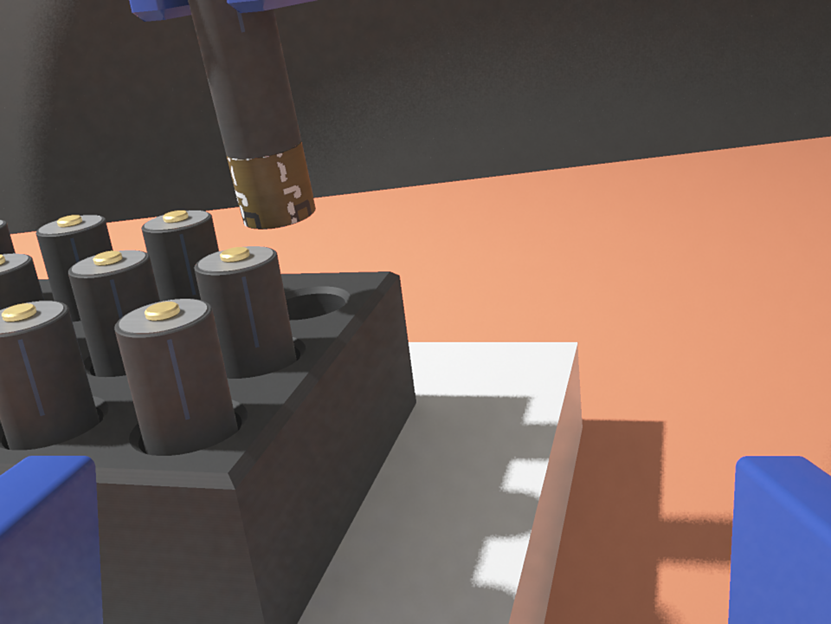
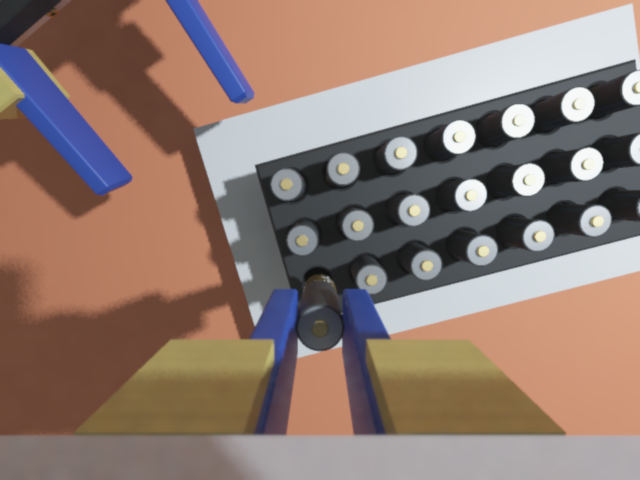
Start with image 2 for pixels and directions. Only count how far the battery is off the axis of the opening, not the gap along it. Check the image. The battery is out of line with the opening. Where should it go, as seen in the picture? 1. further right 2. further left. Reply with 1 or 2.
2

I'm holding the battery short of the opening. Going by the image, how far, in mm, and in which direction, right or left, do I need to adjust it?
1.0 mm, left

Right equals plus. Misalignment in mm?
1.0 mm

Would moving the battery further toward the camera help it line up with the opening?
No

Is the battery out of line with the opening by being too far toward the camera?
Yes

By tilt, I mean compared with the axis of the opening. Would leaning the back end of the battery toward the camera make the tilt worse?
Yes

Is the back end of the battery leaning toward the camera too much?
Yes

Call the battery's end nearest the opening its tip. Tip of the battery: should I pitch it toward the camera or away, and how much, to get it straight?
Toward, 4°
